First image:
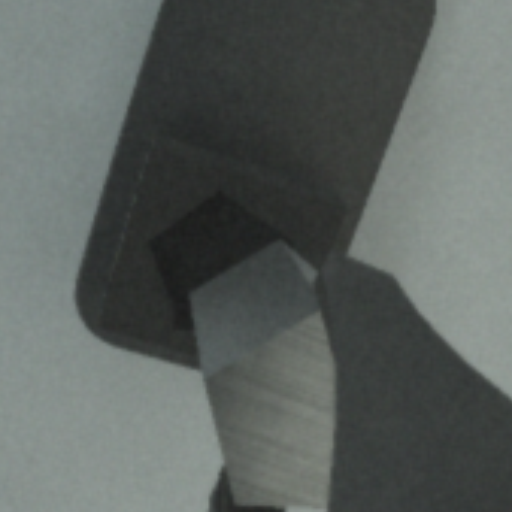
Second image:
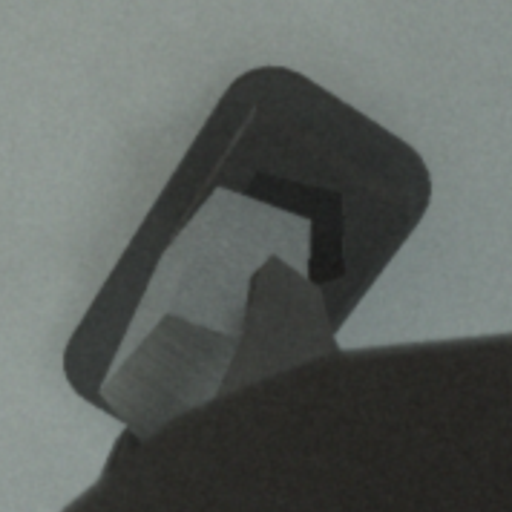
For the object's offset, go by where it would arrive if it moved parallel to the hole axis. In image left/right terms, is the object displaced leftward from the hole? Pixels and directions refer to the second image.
Yes
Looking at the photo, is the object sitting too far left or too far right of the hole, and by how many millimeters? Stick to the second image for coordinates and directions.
Too far left, 6.7 mm
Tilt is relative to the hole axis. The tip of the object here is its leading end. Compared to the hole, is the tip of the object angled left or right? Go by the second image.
Right.
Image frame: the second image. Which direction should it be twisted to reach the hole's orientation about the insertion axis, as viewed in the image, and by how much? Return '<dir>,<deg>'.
counterclockwise,5
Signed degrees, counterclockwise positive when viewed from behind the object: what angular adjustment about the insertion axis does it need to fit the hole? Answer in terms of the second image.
+5
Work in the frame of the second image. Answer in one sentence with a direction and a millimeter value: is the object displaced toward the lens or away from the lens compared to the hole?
It is displaced 3.1 mm toward the lens.
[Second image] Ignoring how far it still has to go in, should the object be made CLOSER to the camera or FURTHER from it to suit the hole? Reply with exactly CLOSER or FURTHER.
FURTHER
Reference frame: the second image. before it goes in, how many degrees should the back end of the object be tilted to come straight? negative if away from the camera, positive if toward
+5°
